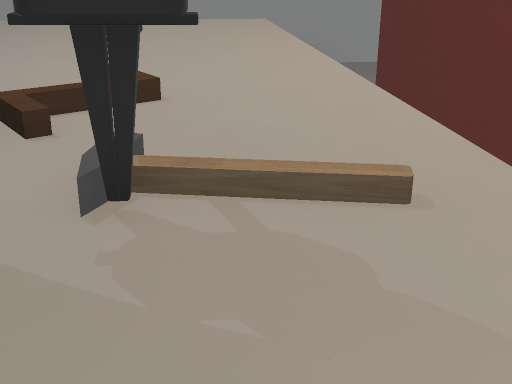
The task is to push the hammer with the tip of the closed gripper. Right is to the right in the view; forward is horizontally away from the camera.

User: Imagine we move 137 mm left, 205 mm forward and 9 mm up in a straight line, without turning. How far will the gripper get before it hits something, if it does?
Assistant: About 9 mm
